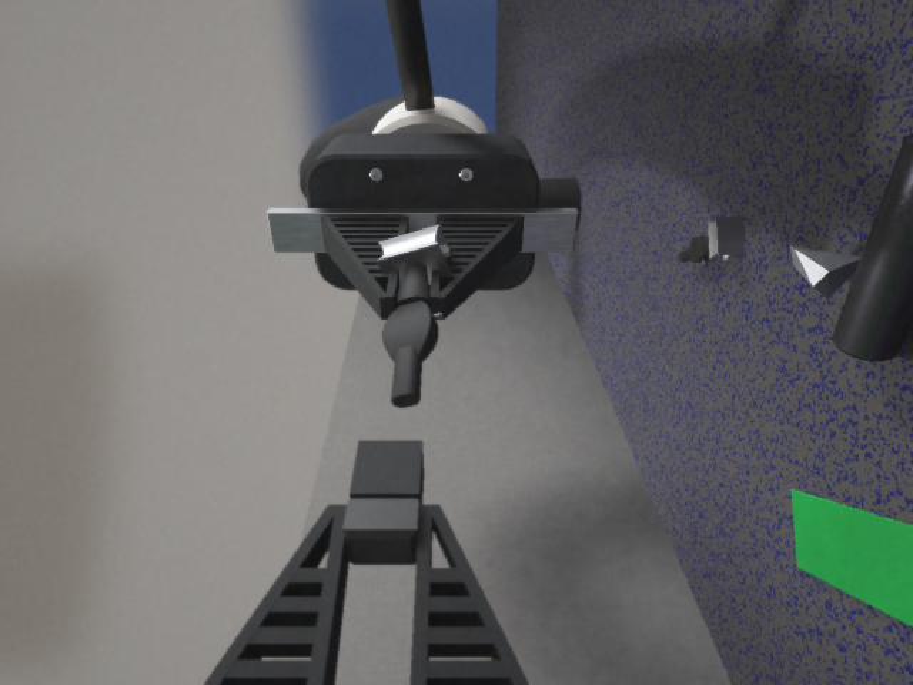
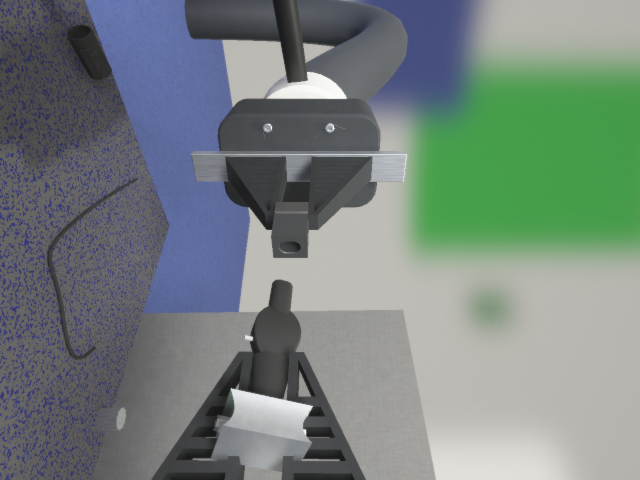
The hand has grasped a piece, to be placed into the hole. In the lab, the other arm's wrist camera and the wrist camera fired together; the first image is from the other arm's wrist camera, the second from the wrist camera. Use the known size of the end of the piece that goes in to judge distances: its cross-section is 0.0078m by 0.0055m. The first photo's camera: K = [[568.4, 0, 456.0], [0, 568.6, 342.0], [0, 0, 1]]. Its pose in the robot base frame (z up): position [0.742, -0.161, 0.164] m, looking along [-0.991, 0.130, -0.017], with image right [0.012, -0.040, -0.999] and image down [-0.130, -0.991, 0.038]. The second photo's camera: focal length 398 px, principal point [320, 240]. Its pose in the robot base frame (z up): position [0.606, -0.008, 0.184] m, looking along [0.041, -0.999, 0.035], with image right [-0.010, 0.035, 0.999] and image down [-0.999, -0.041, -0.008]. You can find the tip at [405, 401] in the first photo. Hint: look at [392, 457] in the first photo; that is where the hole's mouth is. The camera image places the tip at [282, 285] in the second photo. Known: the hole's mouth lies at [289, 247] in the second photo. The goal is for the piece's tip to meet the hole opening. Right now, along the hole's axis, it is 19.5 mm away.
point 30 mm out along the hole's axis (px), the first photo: [402, 371]
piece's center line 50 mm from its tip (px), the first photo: [415, 274]
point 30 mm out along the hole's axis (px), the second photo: [284, 306]
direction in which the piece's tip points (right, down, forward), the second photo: [0.01, -0.54, 0.84]
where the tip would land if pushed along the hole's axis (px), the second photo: [286, 249]
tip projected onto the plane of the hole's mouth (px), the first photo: [399, 460]

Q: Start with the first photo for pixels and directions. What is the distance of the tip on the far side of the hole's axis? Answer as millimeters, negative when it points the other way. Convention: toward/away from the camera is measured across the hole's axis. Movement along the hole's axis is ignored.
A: 1

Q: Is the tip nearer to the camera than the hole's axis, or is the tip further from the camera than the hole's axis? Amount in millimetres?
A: further, 1 mm

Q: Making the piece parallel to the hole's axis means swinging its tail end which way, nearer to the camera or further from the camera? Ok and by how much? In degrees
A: further, 9°

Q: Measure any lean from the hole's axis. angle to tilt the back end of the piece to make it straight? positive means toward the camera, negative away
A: -9°

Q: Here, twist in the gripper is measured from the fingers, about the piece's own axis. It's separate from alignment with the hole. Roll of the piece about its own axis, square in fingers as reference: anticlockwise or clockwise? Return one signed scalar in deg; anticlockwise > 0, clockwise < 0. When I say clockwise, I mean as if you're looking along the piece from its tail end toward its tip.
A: -19

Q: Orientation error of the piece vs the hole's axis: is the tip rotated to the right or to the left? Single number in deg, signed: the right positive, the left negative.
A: 1

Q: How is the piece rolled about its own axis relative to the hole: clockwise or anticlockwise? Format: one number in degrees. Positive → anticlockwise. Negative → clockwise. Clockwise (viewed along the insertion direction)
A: -19

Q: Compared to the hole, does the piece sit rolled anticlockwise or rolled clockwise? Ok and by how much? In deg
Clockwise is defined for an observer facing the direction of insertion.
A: clockwise, 19°
